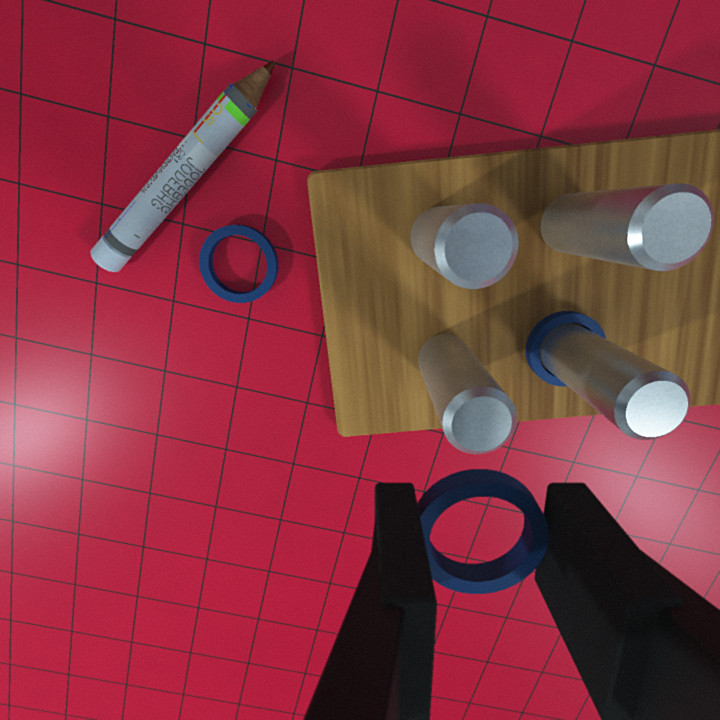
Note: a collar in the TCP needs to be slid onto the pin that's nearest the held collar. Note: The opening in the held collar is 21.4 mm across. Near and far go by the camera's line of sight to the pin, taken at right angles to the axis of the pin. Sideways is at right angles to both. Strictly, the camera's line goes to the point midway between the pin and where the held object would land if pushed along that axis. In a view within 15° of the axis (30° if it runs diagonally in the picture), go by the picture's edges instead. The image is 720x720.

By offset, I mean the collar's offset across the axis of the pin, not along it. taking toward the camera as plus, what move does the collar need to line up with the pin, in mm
+9 mm
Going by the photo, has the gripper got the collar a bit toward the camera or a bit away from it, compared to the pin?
A bit away from the camera, 9 mm.
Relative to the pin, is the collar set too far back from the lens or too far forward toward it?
Too far back from the lens, 9 mm.
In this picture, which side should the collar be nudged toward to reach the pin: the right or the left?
It should be nudged toward the right.
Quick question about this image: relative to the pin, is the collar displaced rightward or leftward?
It's displaced leftward.
